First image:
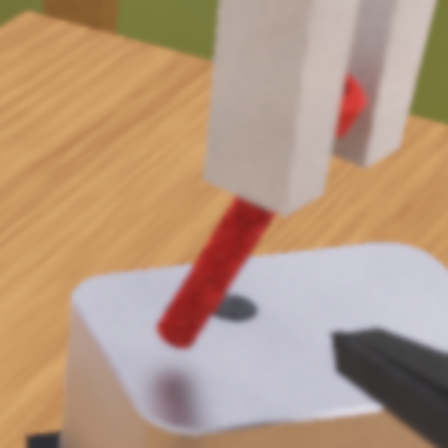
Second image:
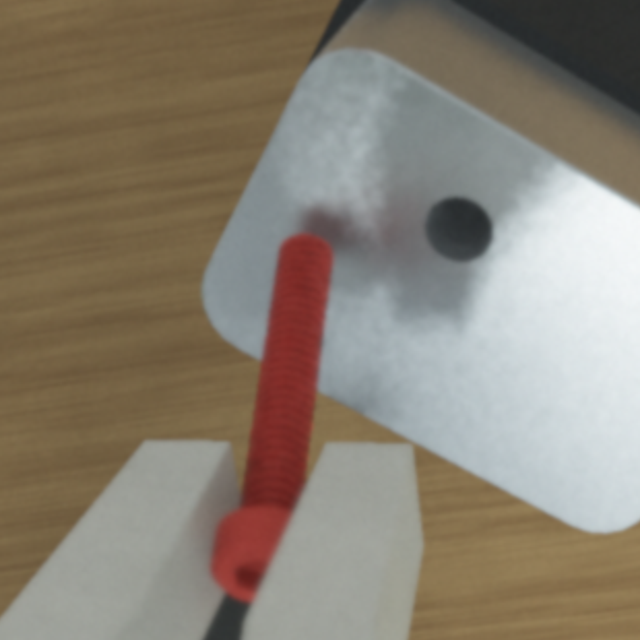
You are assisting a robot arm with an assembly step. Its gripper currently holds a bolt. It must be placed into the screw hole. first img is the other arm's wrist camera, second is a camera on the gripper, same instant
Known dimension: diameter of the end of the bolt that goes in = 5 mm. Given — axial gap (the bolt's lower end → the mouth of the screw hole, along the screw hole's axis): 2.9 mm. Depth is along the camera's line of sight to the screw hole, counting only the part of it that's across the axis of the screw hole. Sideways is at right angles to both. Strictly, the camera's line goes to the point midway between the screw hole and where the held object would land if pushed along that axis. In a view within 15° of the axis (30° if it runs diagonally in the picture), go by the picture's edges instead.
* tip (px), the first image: x=174, y=335
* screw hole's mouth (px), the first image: x=231, y=307
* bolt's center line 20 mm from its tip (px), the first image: x=253, y=208
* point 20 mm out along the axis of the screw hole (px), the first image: x=251, y=160
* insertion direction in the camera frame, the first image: [-0.01, 0.86, 0.50]
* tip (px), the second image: x=306, y=252
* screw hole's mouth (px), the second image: x=459, y=229
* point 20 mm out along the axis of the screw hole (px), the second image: x=421, y=316
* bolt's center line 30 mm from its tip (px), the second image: x=271, y=503
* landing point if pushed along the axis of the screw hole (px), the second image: x=313, y=240
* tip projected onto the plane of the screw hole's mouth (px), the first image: x=172, y=356
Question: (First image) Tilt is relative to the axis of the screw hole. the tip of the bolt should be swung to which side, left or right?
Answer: right
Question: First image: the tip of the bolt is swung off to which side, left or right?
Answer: left
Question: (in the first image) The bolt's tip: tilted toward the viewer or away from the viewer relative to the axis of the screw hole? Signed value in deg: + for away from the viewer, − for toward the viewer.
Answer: 6.8
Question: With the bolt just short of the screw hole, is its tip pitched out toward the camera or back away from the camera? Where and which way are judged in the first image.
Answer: Back away from the camera
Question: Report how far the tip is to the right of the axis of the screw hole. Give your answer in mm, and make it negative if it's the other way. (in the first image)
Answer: -6.1
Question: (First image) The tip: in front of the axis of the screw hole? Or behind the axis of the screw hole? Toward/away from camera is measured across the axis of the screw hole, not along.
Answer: in front
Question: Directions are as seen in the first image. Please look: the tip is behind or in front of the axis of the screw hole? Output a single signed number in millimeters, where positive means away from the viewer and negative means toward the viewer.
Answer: -12.2
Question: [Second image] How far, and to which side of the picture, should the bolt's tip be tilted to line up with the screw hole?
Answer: 14.5° to the right
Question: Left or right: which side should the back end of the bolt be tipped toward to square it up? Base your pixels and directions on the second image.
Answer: Left
